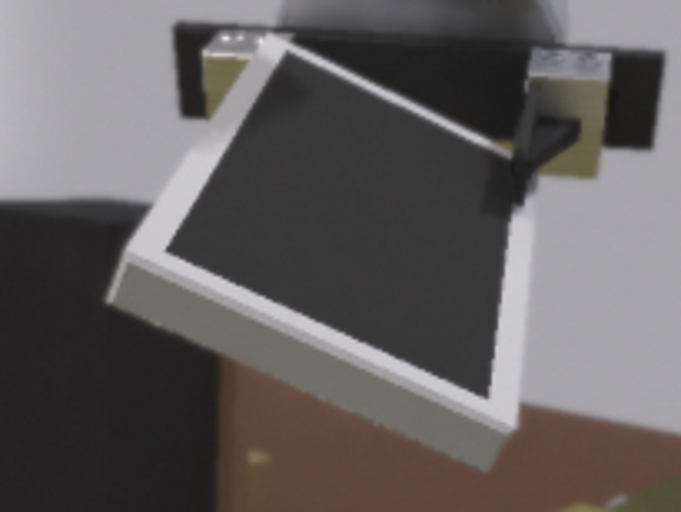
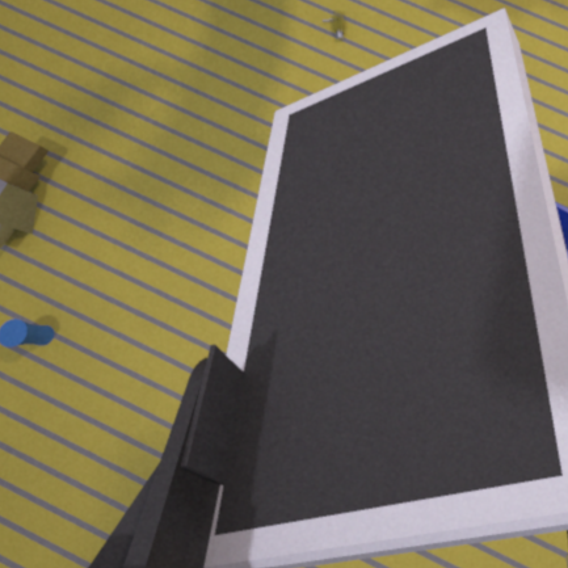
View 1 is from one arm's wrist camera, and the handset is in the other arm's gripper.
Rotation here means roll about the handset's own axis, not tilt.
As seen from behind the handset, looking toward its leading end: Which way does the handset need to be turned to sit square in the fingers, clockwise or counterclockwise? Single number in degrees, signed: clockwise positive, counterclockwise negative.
24
